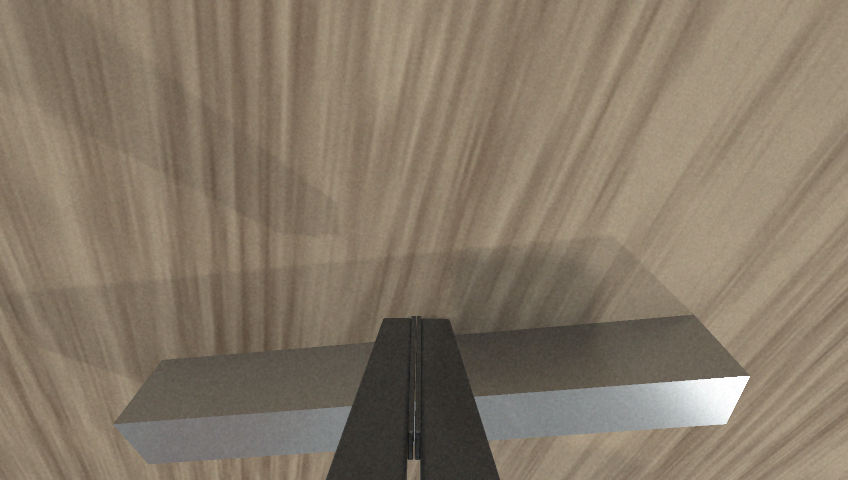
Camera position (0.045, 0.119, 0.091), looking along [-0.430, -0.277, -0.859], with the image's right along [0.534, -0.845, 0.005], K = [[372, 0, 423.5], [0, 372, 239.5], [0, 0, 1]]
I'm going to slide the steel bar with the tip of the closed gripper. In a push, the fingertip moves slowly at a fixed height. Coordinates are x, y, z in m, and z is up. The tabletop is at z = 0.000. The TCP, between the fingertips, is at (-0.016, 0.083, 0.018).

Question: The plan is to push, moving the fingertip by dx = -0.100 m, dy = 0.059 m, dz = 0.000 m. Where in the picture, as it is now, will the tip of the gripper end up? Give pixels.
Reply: (111, 446)

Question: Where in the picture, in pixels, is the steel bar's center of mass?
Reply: (421, 389)

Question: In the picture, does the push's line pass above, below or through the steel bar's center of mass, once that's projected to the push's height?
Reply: Above it

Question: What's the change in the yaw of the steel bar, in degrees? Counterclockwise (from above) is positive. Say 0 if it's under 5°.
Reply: 10

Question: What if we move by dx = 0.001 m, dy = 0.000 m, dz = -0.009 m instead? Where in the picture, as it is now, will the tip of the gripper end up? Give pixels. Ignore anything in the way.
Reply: (419, 303)

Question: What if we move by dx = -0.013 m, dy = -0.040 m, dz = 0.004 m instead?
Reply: (506, 417)

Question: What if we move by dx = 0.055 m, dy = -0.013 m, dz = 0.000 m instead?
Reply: (605, 192)
